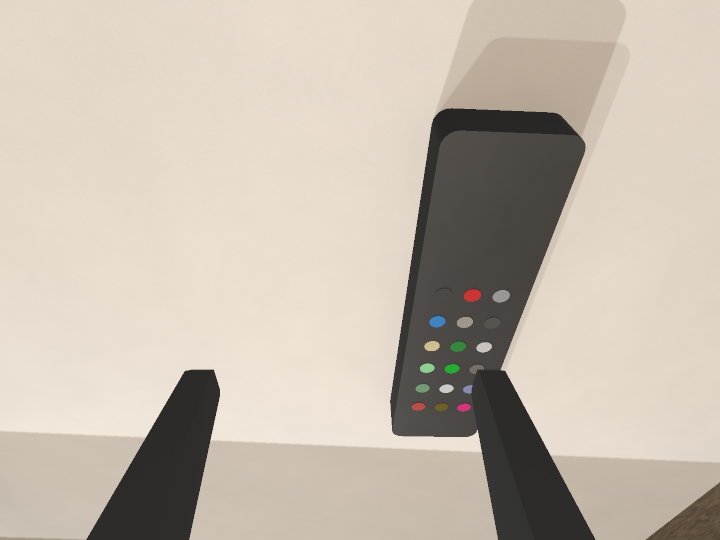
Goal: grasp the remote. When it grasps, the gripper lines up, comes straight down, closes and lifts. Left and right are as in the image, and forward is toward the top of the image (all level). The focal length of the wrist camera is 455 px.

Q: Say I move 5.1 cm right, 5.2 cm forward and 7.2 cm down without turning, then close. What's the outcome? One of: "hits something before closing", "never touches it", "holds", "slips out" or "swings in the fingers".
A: never touches it

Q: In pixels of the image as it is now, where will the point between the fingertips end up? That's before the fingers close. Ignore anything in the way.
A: [506, 90]

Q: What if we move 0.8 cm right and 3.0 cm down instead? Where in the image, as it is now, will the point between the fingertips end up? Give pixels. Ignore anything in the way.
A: [371, 301]

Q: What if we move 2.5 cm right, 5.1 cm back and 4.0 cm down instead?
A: [412, 375]
